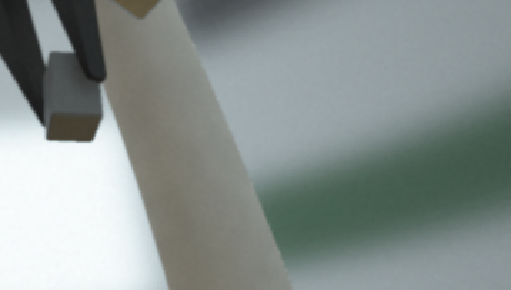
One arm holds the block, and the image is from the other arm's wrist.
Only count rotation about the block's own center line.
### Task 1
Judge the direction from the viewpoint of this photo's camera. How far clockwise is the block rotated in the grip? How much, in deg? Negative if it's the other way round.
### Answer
-27
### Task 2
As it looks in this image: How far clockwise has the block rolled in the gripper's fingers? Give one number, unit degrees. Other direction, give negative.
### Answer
-27
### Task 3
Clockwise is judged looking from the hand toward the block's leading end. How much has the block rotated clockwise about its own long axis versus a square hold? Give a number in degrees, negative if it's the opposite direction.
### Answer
27
